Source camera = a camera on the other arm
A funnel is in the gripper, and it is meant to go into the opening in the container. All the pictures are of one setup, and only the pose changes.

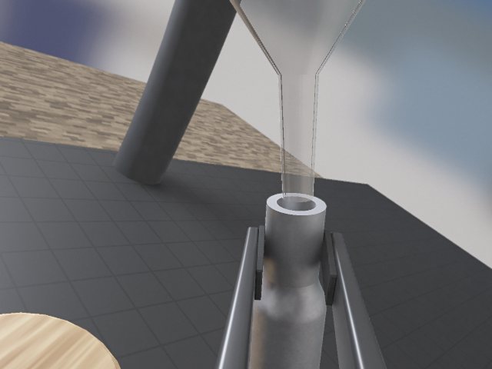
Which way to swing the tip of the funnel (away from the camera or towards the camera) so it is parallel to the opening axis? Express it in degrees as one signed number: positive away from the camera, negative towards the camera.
5
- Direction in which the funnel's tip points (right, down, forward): [0.03, 0.97, 0.25]

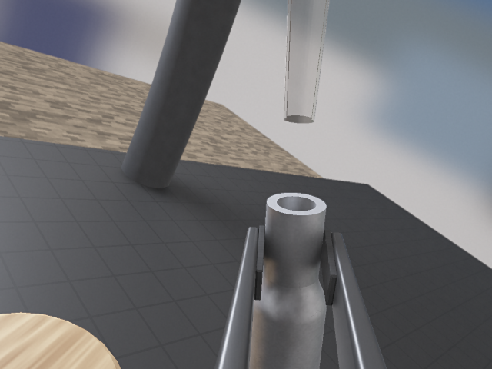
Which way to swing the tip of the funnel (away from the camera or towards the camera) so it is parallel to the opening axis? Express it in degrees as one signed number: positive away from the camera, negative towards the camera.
0
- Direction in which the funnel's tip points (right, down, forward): [-0.04, 0.94, 0.33]

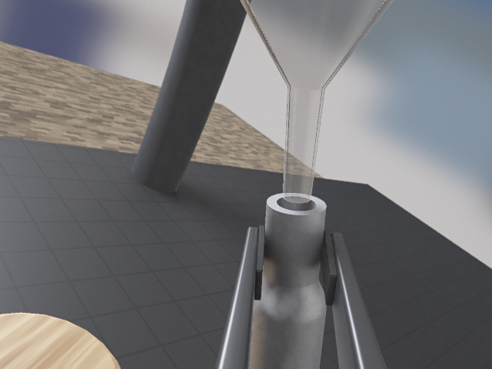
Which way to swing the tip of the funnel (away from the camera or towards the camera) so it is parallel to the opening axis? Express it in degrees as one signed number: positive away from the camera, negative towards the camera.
0
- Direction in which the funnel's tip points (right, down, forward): [-0.04, 0.94, 0.33]

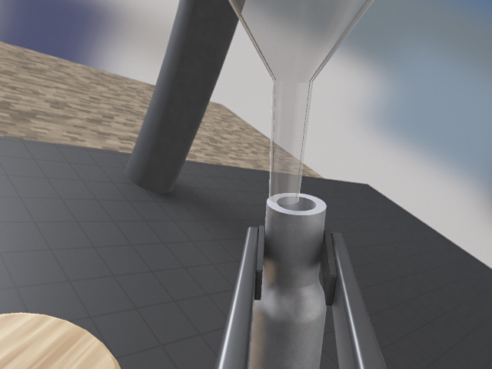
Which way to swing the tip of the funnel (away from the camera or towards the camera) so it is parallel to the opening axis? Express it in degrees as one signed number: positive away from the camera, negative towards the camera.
0
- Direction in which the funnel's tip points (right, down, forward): [-0.04, 0.94, 0.33]
